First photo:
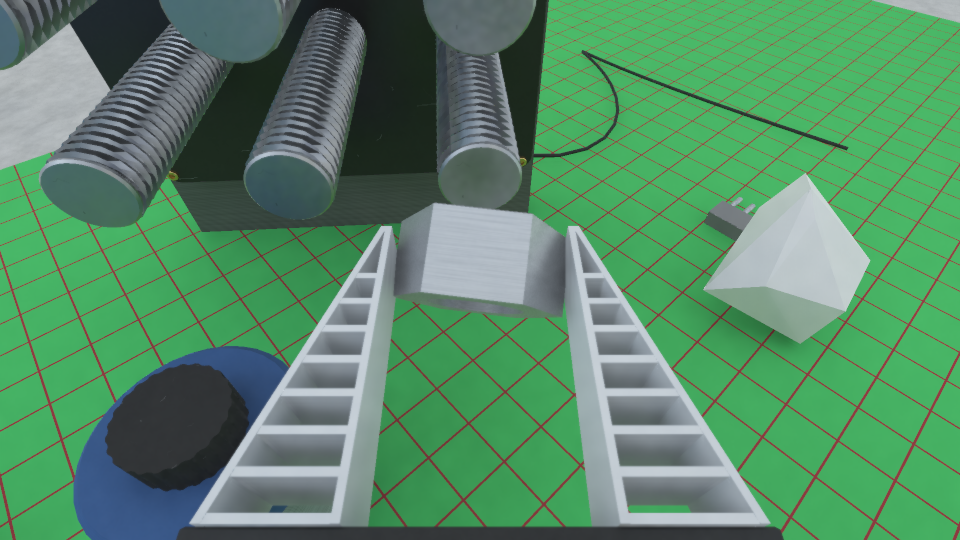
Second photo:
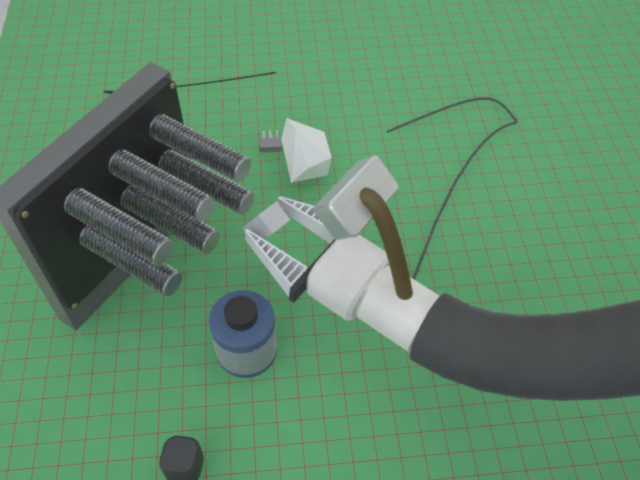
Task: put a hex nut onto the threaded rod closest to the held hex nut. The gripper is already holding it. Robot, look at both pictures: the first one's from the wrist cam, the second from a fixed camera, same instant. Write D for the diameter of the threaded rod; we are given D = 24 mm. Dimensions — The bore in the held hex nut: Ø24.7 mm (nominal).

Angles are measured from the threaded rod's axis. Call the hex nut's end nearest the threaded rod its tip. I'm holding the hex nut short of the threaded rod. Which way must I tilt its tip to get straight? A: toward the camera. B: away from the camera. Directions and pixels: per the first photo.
B

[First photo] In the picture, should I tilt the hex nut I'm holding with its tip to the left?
Yes

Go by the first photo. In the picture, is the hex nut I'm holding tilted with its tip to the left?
No

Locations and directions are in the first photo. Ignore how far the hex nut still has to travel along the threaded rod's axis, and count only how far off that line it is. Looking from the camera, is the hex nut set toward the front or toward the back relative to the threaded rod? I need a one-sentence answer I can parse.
It is set toward the back.
